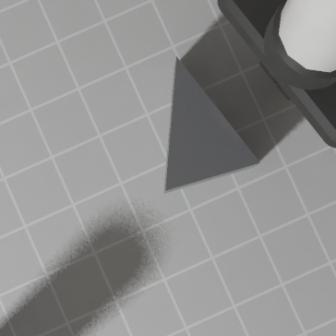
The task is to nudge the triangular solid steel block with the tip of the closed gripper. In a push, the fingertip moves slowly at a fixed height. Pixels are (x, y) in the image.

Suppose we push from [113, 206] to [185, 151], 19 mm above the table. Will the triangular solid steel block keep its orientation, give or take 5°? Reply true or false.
false
